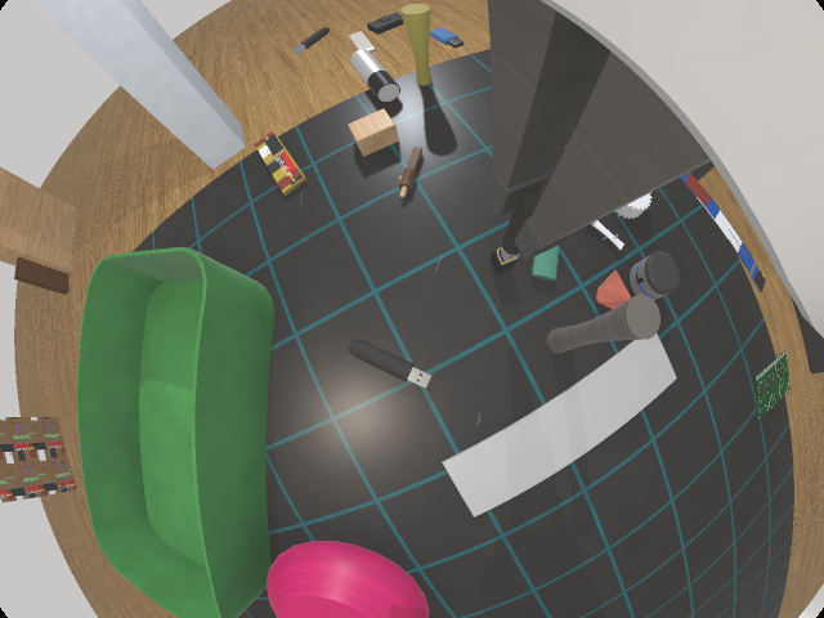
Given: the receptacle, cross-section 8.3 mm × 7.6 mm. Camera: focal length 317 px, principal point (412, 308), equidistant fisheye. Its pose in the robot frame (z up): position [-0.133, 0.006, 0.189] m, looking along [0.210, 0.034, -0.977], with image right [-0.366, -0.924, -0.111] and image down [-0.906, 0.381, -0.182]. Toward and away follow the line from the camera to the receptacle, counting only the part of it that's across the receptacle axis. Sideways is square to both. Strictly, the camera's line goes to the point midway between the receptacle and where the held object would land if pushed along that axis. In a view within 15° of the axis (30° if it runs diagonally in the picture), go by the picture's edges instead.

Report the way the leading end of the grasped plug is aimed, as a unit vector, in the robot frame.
[0.00, 0.00, -1.00]
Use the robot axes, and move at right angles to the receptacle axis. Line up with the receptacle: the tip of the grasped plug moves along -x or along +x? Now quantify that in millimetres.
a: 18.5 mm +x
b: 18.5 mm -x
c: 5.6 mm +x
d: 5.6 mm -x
c
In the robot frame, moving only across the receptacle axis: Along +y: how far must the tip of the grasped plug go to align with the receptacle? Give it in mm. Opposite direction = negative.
-5.5
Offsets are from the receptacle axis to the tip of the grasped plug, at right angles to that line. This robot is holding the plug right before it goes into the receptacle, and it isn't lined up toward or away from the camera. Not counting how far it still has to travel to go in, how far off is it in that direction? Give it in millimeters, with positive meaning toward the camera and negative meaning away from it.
+7.8 mm
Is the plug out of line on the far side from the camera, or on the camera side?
On the camera side, 7.8 mm.
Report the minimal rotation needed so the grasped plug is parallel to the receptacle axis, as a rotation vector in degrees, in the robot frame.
[0, 0, 0]
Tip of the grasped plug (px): (508, 253)
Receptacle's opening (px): (506, 254)
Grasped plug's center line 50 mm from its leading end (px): (532, 205)
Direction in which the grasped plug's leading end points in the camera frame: [0.11, 0.18, 0.98]
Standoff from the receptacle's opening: 21.3 mm
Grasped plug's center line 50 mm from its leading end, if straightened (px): (532, 205)
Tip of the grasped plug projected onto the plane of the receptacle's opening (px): (502, 266)
